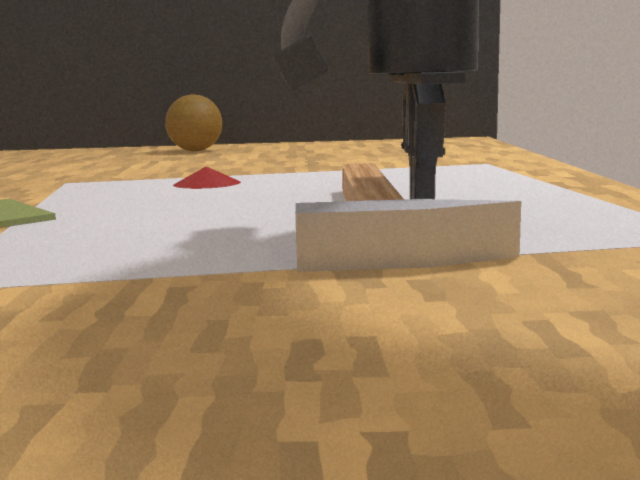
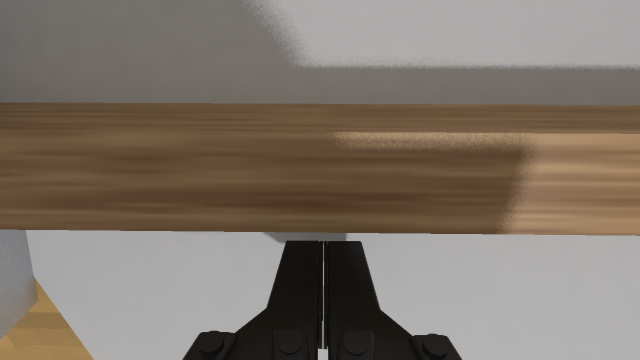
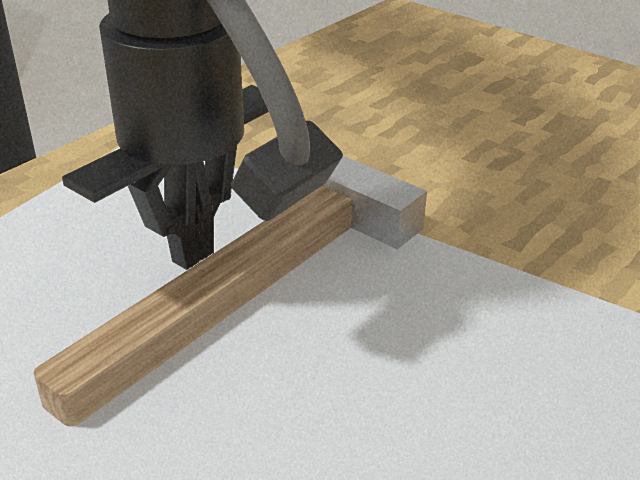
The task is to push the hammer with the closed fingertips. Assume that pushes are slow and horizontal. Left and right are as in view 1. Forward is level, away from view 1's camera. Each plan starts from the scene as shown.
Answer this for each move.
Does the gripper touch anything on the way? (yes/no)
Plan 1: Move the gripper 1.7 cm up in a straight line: no
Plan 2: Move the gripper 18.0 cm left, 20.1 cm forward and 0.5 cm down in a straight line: yes
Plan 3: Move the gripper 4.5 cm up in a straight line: no
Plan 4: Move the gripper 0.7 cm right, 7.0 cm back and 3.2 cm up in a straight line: no
